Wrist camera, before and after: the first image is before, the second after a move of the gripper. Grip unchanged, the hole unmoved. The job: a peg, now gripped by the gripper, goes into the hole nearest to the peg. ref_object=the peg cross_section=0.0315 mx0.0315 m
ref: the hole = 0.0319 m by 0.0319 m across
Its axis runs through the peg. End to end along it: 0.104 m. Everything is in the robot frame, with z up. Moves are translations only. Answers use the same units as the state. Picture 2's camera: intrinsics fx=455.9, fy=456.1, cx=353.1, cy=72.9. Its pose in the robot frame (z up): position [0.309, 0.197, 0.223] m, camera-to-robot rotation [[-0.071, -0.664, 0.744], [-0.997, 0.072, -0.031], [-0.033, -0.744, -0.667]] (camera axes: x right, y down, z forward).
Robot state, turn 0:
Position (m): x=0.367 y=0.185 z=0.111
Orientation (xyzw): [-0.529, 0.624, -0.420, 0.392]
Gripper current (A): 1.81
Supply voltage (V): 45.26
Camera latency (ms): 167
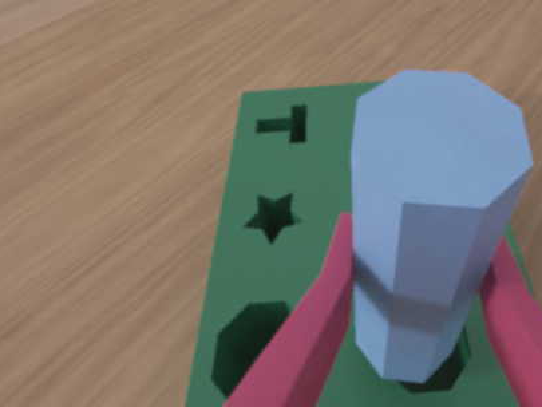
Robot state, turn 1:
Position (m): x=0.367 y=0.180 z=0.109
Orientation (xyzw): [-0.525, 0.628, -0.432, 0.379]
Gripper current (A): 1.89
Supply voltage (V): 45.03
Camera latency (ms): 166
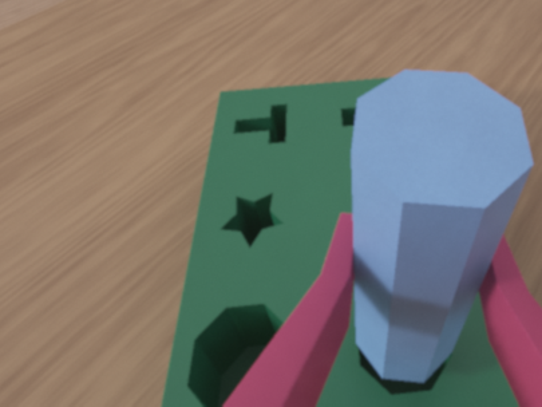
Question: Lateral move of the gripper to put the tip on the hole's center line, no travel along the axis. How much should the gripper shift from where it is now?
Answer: x=-0.001 y=0.000 z=0.000
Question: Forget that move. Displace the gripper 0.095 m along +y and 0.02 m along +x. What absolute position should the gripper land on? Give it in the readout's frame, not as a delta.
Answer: x=0.387 y=0.275 z=0.109
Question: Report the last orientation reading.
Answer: [-0.525, 0.628, -0.432, 0.379]
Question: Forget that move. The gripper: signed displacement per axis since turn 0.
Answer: x=0.000 y=-0.005 z=-0.002
